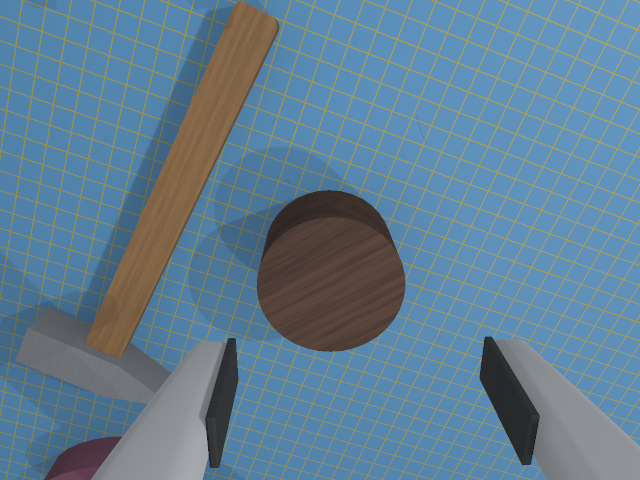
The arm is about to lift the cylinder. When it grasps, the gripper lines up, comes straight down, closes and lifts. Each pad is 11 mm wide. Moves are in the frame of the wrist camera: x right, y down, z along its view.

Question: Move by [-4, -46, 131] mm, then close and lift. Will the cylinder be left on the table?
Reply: Yes

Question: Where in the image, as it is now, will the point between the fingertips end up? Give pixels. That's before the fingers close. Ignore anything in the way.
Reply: [331, 196]
